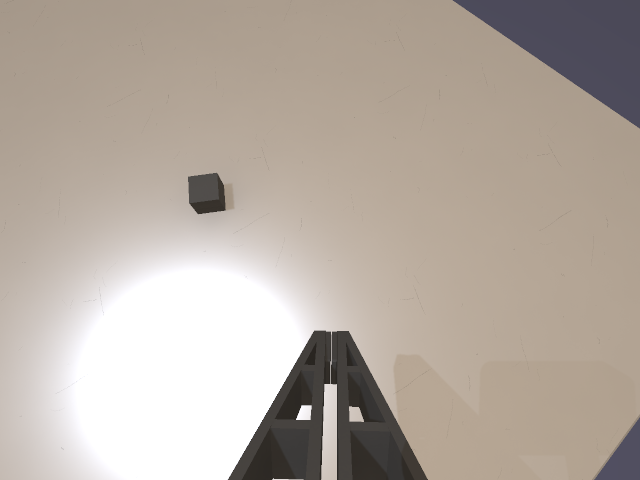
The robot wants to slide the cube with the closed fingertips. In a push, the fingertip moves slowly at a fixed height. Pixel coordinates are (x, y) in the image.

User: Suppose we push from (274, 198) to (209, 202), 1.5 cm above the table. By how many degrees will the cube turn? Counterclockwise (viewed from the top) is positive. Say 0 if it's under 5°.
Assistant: -43
